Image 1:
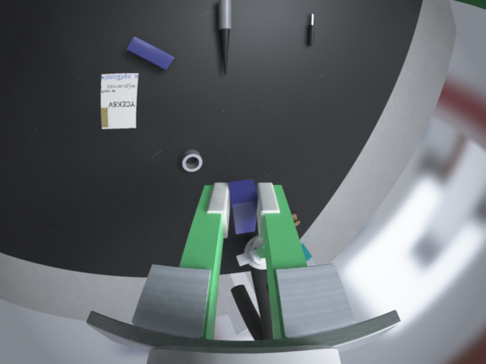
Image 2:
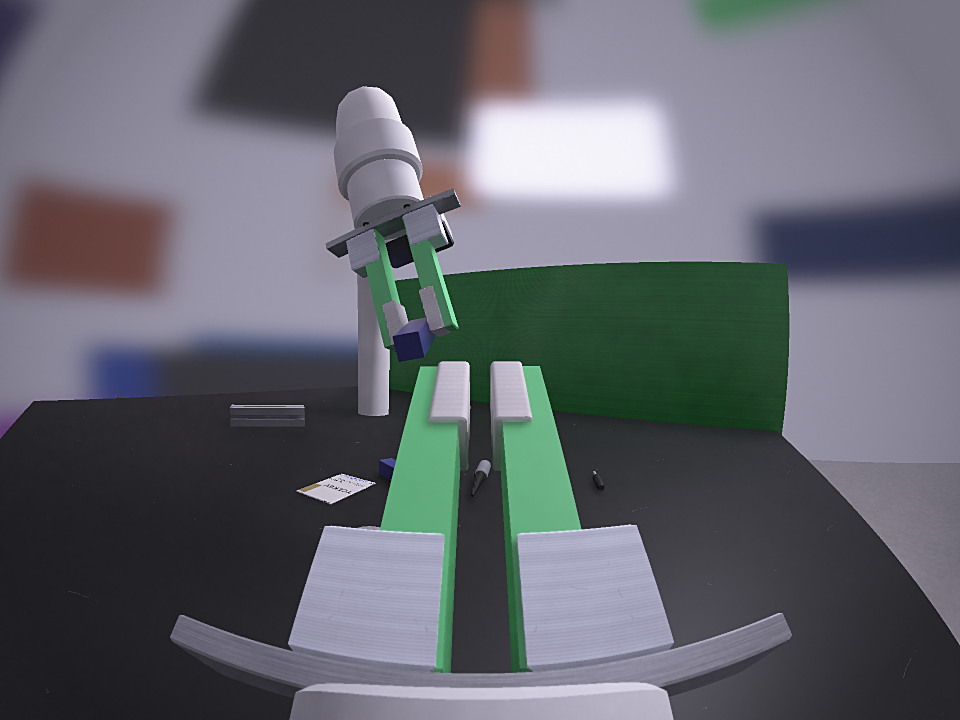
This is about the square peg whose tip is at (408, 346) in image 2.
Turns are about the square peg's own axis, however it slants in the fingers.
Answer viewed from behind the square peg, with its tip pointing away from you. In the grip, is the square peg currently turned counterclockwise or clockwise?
counterclockwise
